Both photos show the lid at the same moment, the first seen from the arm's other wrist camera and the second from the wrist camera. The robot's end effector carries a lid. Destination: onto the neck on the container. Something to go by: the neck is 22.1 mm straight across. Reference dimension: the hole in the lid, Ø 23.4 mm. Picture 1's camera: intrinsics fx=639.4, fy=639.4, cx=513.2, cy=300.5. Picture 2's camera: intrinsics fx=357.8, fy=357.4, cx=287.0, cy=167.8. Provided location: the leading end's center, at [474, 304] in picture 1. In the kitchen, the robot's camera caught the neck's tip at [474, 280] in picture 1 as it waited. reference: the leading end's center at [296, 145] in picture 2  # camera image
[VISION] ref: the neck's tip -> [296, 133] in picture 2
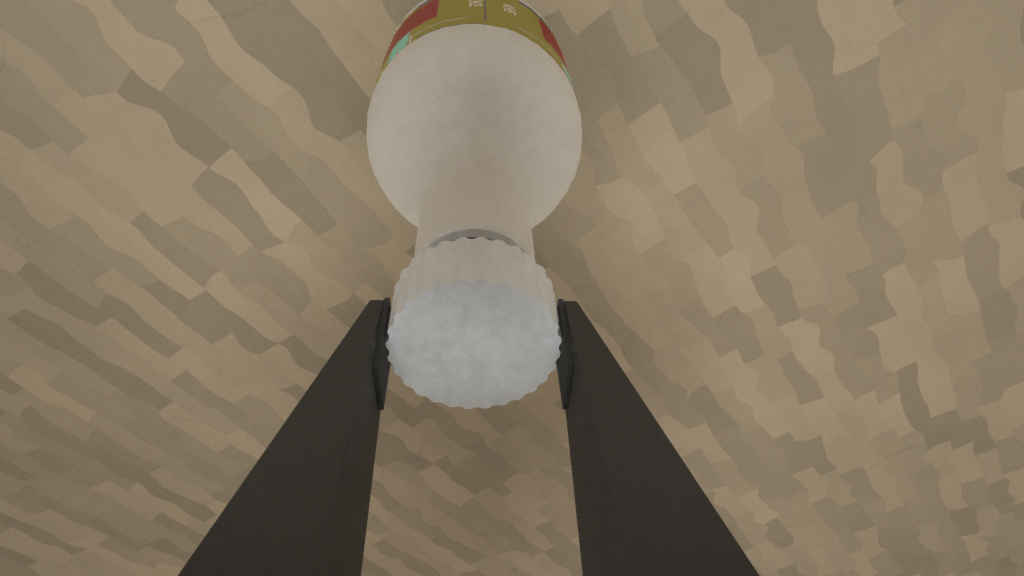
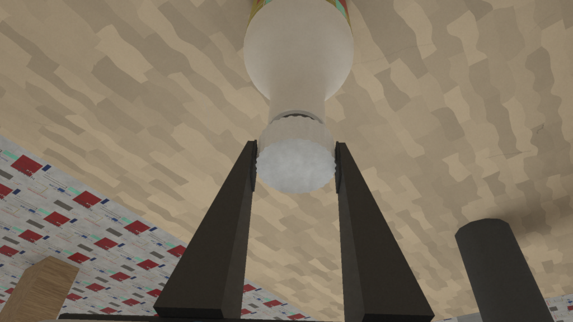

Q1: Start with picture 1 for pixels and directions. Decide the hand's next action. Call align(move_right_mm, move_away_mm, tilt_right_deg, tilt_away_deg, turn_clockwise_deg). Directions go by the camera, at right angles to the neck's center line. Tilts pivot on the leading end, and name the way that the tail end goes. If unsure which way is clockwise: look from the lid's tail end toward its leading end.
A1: align(0.0, 0.0, 0, 0, 0)
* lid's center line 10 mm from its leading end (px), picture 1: [474, 344]
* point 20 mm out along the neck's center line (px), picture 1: [474, 359]
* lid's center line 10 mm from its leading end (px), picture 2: [295, 165]
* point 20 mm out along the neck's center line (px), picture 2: [295, 172]
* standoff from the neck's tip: 6.8 mm
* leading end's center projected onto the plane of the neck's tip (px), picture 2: [296, 133]
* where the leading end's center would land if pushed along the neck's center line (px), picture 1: [474, 280]
